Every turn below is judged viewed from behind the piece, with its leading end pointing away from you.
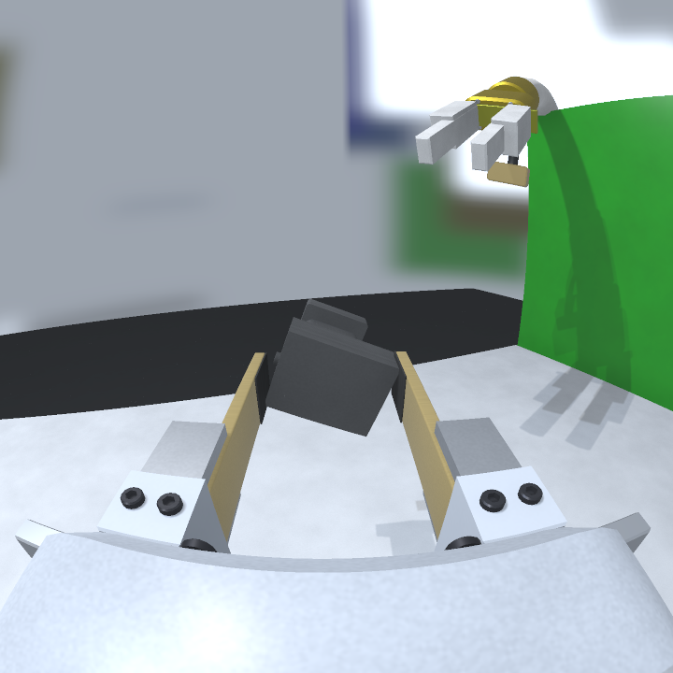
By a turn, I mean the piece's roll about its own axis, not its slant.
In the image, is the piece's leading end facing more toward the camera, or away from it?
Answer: away
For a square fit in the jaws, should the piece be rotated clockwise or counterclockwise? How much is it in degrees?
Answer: counterclockwise, 21.0°
